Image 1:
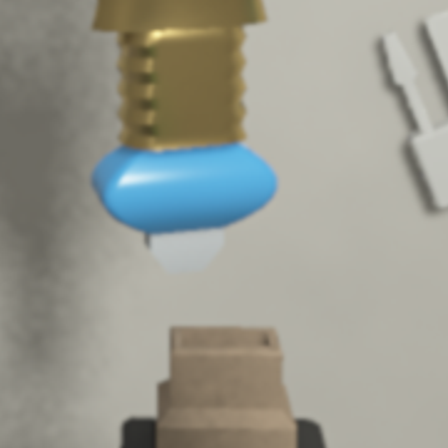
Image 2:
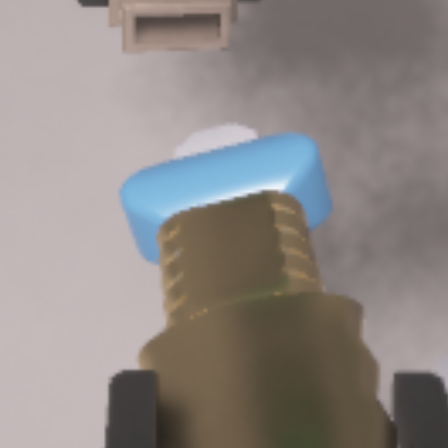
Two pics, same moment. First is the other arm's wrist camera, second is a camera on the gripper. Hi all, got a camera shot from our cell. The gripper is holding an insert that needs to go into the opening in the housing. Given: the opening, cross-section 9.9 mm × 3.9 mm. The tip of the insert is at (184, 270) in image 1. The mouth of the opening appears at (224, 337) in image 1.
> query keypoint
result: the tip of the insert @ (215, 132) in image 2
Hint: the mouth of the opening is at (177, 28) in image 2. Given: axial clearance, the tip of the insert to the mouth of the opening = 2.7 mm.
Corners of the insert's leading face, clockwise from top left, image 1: (165, 269), (199, 265), (203, 270), (169, 274)
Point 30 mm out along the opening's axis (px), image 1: (229, 82)
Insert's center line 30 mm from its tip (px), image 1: (180, 37)
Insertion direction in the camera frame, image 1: [0.00, 0.99, 0.16]
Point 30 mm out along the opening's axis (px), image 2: (195, 201)
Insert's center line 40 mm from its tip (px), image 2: (262, 407)
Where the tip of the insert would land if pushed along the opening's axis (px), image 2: (213, 118)
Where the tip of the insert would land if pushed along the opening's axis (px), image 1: (184, 290)

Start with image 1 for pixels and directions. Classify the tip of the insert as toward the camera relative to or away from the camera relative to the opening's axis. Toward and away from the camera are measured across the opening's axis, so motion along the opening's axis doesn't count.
Away

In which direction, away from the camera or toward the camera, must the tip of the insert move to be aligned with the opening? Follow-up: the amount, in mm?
Toward, 12 mm

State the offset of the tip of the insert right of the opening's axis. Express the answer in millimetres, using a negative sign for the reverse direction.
-5

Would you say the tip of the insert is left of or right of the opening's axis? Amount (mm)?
Left, 5 mm

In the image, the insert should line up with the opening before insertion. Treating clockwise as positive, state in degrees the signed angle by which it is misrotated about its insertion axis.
-14°

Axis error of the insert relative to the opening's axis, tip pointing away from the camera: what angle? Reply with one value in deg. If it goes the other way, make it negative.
-1

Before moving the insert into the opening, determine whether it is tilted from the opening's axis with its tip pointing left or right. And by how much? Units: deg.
Right, 1 degree
